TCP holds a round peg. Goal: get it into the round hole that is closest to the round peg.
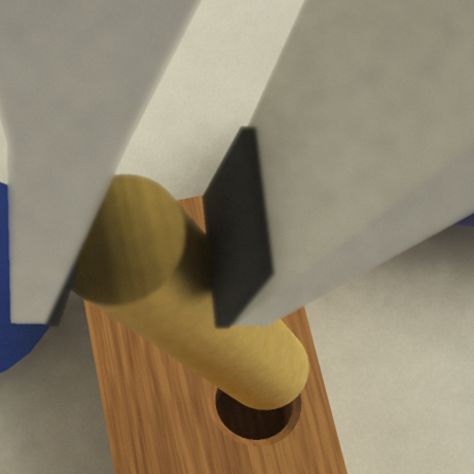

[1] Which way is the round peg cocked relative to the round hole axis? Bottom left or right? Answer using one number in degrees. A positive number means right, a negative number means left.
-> 14.8
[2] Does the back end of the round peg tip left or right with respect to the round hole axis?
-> left
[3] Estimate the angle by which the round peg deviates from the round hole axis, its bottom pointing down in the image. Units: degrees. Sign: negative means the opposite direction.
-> 0.6
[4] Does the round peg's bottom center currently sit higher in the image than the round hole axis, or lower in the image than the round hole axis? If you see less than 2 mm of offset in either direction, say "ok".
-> ok
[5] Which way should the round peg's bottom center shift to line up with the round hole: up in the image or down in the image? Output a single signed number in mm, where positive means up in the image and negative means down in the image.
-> -0.9
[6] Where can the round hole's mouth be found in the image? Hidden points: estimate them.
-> (254, 401)
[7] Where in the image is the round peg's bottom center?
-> (263, 366)
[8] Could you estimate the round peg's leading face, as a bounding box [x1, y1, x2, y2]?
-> [220, 324, 308, 409]
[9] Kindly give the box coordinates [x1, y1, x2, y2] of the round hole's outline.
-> [215, 363, 293, 439]
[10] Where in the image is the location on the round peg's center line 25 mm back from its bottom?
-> (232, 339)
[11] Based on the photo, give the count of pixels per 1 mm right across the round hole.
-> 4.8
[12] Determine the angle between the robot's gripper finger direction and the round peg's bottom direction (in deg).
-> 28.3
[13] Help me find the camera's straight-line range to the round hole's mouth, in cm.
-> 23.0 cm
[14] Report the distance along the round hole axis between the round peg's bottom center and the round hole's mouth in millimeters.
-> Can't tell exactly when looking along the axis: roughly 21 to 45 mm. A look from the side would settle it.
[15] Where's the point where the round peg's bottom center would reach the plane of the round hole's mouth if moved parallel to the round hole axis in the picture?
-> (253, 396)
